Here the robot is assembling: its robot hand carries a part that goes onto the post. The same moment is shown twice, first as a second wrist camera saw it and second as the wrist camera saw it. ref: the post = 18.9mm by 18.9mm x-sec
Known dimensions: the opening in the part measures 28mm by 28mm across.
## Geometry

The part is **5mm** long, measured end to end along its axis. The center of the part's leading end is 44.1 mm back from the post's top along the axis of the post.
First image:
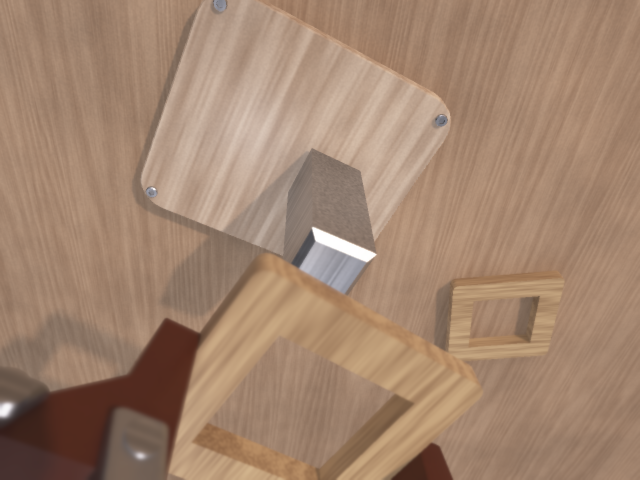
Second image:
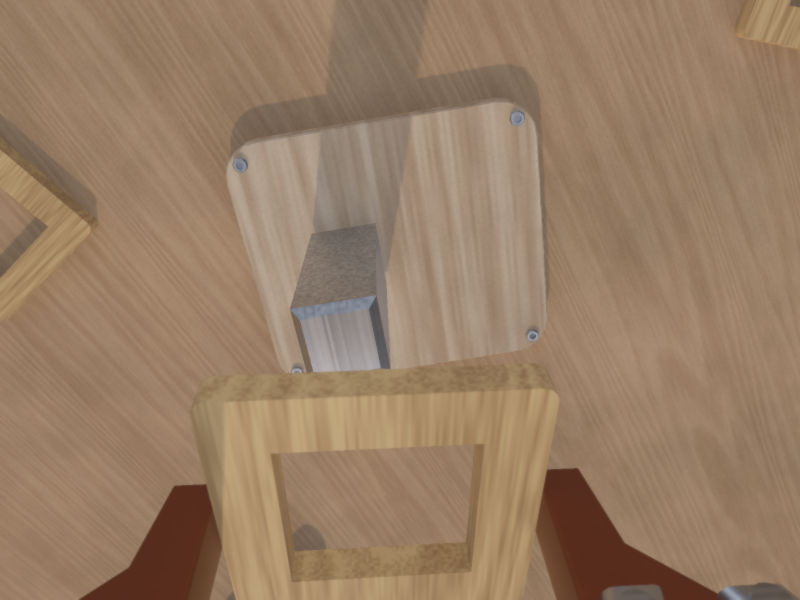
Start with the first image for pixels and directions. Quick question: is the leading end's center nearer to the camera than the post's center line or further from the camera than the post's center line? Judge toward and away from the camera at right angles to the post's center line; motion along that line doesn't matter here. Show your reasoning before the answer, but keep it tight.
The first image: leading end at [301, 399], post at [328, 271]
The second image: leading end at [379, 488], post at [341, 344]
Let g be the gap along the axis, d the offset away from the first image's camera, and s the offset to the right in the first image
s ≈ -6.3 mm
In the first image it looks 23.1 mm out along the axis: 0.61 g + 0.79 d + 0.03 s = 23.1
In the second image it looks 21.0 mm out along the axis: 0.5 g - 0.62 d + 0.6 s = 21.0
Solving: g = 44.0 mm, d = -4.5 mm
So: Nearer
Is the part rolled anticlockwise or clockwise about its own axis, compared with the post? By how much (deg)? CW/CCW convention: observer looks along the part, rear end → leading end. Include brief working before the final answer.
Across its leading end, its midline runs from [188, 347] to [397, 443]
Matched to the post, that would run from [180, 361] to [407, 432]
So it's rolled about 9° clockwise
So: Clockwise, 9°
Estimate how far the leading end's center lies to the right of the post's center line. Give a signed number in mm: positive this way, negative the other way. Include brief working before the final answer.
Leading end at [301, 399], post at [328, 271]
Gap along the axis ≈ 44.1 mm
Pushed straight on, it lands at [303, 258]
Its miss has a component of 24.2 px to the left
Scale that way ≈ 3.83 px/mm
Offset = 24.2 / 3.83 = 6.3 mm
So: -6.3
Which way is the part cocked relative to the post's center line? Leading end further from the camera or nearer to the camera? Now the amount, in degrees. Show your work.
If it were straight, the part would be seen about 52° from end-on
It's seen about 46° from end-on
Its rear end leans 52 - 46 = 6° nearer to the camera, so its leading end points further from the camera
So: Further, 6°
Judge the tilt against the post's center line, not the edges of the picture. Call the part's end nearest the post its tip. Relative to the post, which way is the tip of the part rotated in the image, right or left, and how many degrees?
Left, 3 degrees
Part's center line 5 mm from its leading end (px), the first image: [302, 421]
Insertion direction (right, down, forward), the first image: [-0.02, -0.56, 0.83]
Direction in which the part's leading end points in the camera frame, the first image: [-0.07, -0.47, 0.88]
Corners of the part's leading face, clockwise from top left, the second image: [196, 375], [549, 361], [514, 572], [246, 587]
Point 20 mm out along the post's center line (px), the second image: [336, 397]
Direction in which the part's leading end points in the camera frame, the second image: [-0.06, -0.53, 0.85]
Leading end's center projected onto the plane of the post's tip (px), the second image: [377, 343]
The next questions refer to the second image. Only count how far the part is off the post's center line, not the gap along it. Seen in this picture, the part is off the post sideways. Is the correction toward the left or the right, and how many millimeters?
Toward the left, 7.8 mm
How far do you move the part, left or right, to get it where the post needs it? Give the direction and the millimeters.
7.8 mm left
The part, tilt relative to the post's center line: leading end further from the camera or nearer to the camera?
Nearer
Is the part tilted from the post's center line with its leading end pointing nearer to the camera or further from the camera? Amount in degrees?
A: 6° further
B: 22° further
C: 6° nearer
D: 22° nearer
C
